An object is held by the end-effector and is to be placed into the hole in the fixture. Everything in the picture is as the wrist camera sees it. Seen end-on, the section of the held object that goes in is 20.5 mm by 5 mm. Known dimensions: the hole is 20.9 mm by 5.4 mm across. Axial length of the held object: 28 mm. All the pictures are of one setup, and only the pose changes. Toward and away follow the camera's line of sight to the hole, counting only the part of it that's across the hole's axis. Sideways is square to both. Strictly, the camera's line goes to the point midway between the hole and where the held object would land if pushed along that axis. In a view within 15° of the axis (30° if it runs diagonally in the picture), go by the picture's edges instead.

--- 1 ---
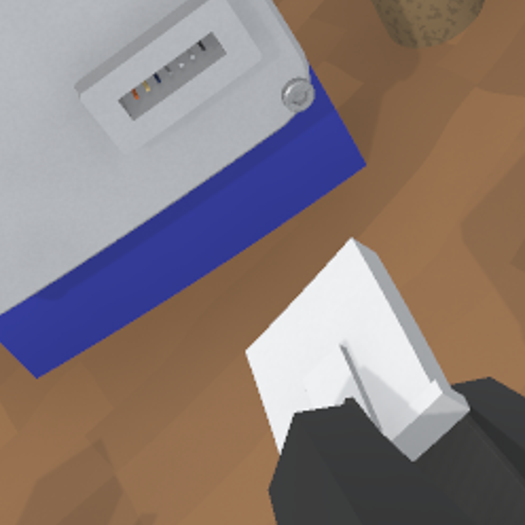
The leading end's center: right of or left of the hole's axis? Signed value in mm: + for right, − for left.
1
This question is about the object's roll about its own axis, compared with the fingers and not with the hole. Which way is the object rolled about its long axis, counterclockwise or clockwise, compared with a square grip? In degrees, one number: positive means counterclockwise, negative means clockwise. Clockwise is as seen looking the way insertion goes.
-27
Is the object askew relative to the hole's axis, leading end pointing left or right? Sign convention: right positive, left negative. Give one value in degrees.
2

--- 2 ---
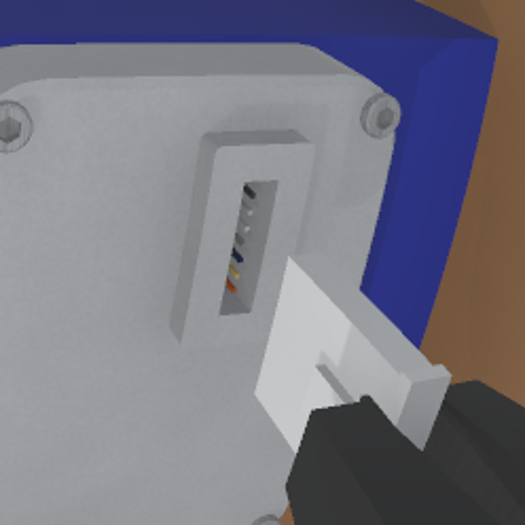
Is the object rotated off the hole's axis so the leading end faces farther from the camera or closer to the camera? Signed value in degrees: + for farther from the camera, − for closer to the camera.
0
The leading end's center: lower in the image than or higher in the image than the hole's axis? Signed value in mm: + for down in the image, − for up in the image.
3
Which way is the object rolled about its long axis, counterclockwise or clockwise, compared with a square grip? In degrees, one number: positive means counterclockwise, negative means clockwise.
0
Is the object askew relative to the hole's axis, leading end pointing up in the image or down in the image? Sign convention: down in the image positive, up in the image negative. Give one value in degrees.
0

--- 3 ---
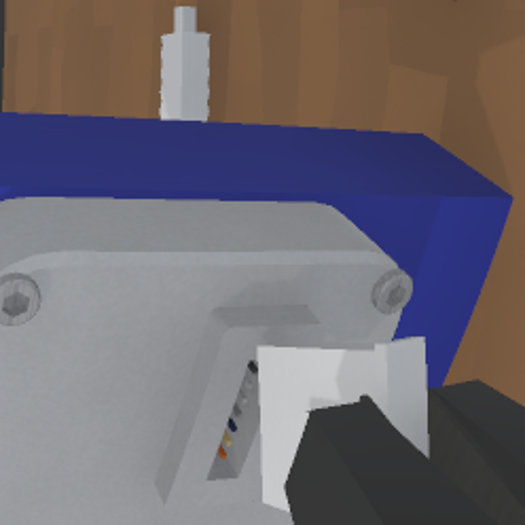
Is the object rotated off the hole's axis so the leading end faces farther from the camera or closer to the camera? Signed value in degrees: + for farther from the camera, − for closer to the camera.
25
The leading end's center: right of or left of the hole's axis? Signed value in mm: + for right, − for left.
4
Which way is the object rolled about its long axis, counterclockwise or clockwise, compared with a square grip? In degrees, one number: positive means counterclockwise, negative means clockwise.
1
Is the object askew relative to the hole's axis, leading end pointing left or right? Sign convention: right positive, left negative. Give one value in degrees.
-21

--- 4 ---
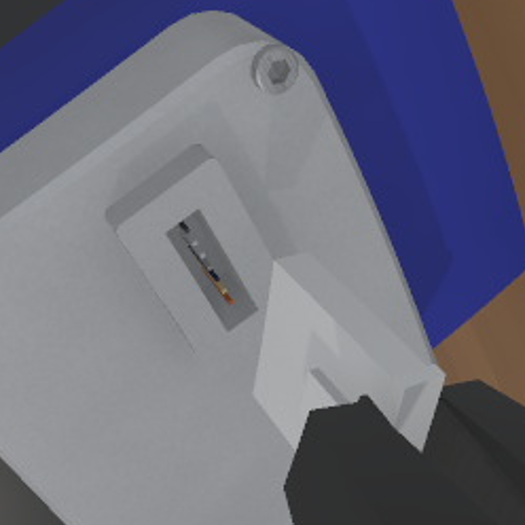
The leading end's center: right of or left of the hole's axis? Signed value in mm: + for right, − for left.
2
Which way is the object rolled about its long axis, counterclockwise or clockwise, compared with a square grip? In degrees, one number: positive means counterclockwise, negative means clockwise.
5
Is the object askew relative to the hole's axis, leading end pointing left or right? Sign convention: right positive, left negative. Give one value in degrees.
-2

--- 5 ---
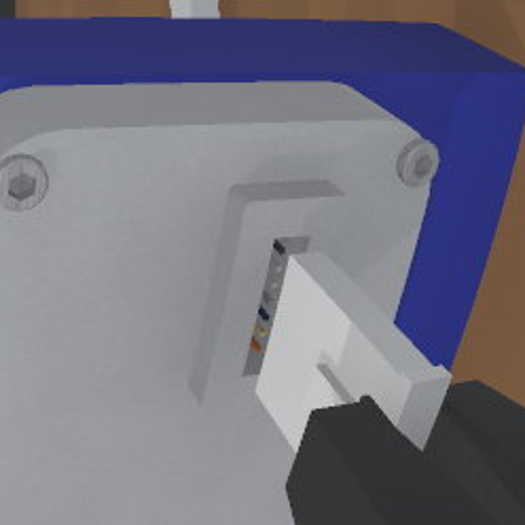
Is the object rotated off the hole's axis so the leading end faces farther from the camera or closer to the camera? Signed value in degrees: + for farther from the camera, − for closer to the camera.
0
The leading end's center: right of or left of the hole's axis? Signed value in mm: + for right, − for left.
0
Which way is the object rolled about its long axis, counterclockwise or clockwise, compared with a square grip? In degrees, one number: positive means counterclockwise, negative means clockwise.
0
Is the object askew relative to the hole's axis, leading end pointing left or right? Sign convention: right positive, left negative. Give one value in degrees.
0

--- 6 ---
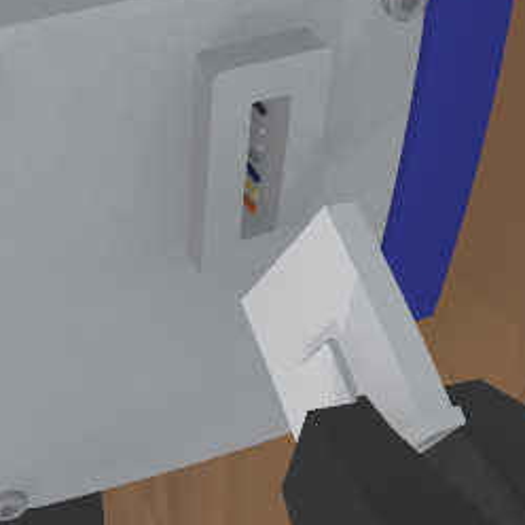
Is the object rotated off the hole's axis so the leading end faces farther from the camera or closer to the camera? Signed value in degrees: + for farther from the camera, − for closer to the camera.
-16
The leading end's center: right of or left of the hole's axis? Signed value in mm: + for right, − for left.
-3
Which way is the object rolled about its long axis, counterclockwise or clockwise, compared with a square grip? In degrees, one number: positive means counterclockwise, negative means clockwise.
-6
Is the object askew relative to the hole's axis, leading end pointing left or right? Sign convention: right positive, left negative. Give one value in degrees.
10

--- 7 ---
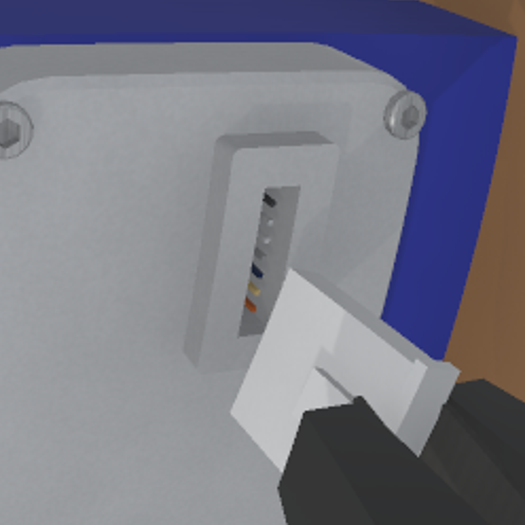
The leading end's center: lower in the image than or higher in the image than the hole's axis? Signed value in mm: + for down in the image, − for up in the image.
7
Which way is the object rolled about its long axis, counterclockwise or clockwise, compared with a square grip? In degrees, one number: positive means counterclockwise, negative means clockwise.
-15
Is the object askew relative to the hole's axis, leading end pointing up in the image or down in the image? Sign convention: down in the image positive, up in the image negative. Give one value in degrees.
4

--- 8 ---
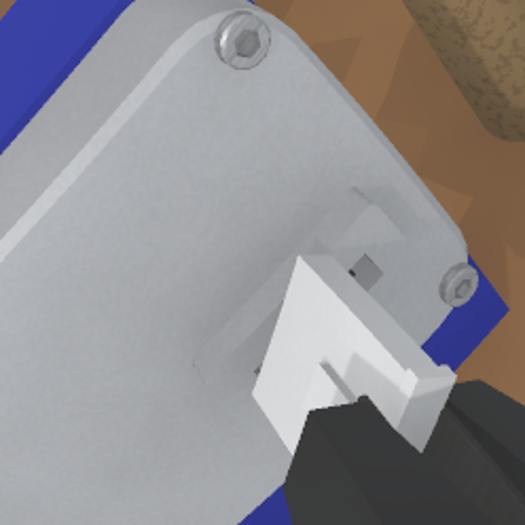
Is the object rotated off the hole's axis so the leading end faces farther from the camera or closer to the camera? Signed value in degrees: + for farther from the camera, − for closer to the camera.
2
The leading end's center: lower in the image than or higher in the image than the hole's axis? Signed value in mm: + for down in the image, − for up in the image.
3
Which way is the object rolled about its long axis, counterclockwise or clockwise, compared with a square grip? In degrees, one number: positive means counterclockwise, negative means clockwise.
-5
